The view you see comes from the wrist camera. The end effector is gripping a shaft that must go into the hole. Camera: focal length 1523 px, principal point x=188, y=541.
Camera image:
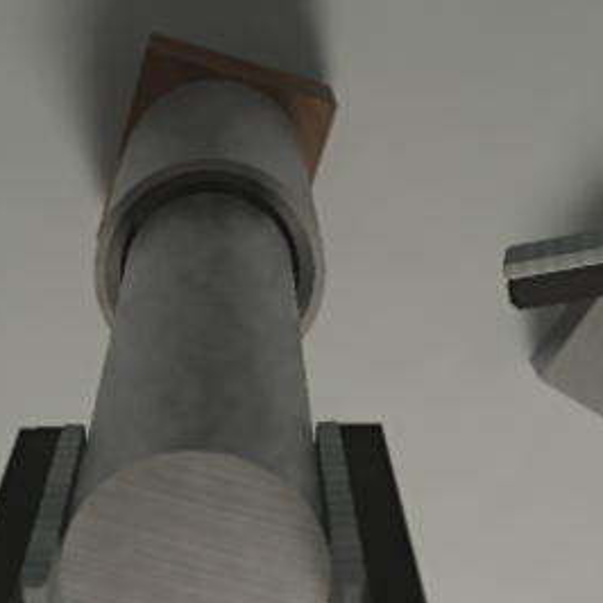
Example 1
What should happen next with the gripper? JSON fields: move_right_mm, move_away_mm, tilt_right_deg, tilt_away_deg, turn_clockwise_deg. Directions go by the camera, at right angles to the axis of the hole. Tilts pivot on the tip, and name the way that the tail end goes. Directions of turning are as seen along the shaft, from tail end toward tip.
{"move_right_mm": 0.0, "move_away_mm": 0.0, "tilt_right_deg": 0, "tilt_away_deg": 0, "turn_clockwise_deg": 0}
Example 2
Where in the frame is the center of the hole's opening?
x=209, y=275
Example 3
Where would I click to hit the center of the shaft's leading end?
x=209, y=276
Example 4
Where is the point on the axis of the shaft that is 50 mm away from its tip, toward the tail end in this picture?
x=203, y=405
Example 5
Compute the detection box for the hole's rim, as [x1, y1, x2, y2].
[119, 185, 300, 361]
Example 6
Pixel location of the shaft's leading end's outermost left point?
x=126, y=272
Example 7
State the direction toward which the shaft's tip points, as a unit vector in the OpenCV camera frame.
[0.03, -0.44, 0.90]
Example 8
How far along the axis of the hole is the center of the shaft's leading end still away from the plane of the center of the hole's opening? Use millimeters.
0.2 mm
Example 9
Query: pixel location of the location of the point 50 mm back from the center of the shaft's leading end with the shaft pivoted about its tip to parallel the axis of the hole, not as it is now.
x=202, y=404
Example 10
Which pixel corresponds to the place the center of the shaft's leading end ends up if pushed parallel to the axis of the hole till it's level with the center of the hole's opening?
x=209, y=275
